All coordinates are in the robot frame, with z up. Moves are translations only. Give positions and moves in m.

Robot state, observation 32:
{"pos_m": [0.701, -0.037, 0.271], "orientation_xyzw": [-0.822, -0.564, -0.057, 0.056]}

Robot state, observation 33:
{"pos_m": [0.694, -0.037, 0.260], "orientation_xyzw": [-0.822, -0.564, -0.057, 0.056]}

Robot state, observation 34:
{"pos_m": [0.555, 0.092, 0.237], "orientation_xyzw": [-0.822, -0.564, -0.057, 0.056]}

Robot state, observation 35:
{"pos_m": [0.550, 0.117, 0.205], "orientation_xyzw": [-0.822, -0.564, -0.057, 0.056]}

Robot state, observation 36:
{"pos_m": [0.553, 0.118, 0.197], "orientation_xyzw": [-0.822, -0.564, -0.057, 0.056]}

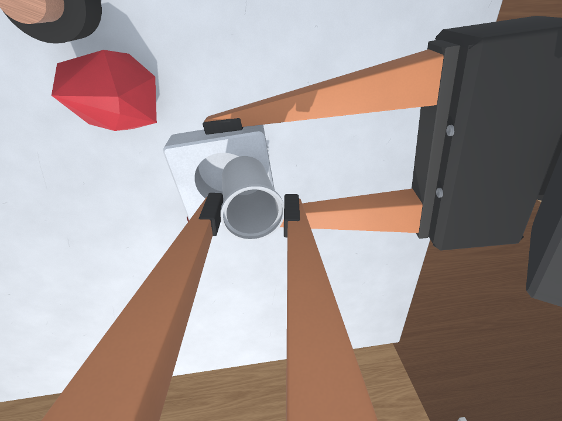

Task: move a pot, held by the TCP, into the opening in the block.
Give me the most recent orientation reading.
[-0.822, -0.564, -0.057, 0.056]
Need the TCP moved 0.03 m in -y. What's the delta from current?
[0.000, -0.030, 0.000]
